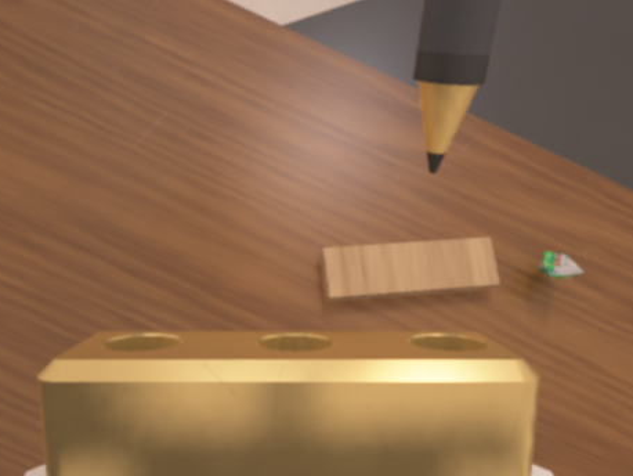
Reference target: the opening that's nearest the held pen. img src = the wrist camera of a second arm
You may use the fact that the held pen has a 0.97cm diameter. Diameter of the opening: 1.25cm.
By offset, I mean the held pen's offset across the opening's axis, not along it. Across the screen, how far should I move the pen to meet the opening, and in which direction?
3.6 mm to the right

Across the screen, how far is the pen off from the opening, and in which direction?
3.6 mm to the left

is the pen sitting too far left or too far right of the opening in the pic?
too far left

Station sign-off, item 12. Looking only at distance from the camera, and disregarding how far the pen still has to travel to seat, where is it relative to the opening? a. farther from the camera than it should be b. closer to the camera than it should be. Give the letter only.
b

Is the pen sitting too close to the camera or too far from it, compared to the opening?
Too close

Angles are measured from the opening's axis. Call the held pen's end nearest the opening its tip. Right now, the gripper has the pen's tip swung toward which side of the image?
Left

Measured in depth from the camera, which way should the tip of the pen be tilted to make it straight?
Toward the camera

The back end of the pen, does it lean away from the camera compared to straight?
No

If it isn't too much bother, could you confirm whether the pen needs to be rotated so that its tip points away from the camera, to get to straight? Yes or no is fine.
No
